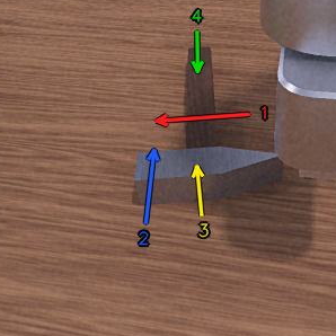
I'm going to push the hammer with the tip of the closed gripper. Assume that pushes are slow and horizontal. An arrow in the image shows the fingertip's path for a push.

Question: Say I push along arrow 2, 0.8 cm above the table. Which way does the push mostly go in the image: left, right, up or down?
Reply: up

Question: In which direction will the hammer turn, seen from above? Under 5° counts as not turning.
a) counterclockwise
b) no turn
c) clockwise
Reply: c
